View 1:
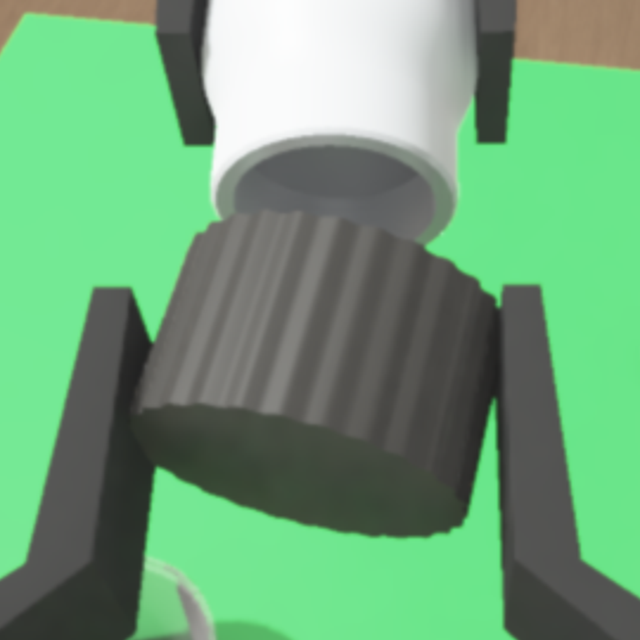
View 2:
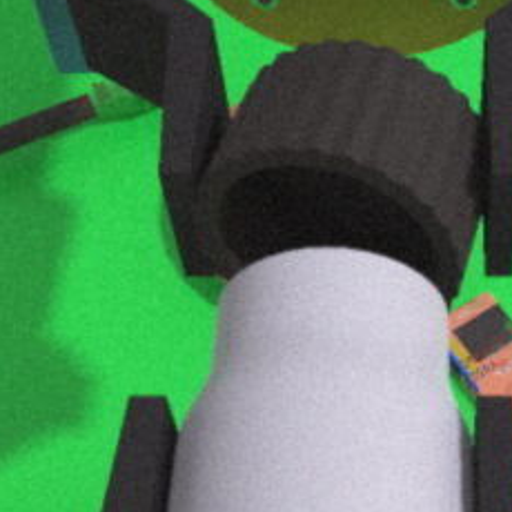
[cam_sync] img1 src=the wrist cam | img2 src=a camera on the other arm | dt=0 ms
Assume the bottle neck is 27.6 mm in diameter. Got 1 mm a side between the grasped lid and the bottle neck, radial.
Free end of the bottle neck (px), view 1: [334, 206]
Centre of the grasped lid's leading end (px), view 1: [346, 297]
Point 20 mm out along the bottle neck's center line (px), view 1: [328, 366]
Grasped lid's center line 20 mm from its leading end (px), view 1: [296, 473]
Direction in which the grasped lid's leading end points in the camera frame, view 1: [0.22, -0.84, 0.49]
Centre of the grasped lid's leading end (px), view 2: [325, 252]
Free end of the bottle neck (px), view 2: [333, 315]
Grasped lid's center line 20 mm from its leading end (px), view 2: [366, 146]
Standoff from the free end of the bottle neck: 10.8 mm
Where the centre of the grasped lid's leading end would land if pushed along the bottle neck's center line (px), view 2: [321, 322]
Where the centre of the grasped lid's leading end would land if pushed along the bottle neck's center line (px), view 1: [349, 214]
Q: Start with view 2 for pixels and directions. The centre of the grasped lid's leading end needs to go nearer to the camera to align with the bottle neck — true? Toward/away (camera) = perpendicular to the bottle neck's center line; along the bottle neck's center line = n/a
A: Yes
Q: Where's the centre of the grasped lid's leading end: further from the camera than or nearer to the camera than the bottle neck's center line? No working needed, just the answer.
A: Further
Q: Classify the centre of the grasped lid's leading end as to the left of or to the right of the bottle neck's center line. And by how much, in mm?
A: Left, 1.4 mm
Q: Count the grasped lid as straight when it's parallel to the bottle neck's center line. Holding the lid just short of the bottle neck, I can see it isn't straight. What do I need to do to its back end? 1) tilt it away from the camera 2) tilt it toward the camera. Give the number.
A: 2
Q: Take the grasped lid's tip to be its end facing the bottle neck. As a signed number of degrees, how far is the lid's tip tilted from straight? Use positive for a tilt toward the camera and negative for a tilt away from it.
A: +3°
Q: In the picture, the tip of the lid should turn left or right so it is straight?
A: right
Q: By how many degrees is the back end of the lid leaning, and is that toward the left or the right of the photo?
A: 14°, toward the right.
